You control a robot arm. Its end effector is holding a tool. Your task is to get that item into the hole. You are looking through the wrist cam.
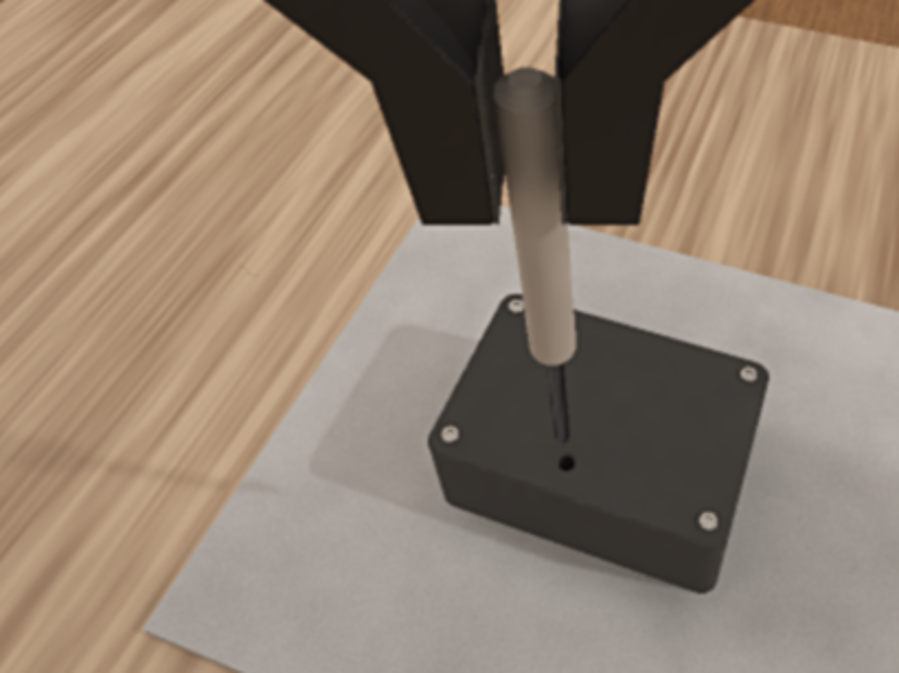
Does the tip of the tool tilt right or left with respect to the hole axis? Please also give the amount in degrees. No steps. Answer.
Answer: right, 1 degree

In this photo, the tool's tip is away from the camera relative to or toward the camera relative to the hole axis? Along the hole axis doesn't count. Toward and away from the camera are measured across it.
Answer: toward

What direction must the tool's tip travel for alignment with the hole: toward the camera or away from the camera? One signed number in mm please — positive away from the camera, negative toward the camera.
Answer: 10.9

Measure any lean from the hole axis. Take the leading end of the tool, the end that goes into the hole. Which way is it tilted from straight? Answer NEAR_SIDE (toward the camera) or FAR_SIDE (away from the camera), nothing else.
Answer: FAR_SIDE

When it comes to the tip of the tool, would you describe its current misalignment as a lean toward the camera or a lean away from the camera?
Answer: Away

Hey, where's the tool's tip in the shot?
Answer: (563, 444)

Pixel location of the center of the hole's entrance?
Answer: (566, 462)

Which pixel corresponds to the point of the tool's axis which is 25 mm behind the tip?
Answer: (557, 388)

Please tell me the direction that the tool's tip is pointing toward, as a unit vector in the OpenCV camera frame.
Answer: [0.01, 0.64, 0.77]

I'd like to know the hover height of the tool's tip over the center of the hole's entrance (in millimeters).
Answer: 29.5 mm

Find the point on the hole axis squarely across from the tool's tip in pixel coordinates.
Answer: (562, 399)

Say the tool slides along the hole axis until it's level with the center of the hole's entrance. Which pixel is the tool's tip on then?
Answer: (567, 505)
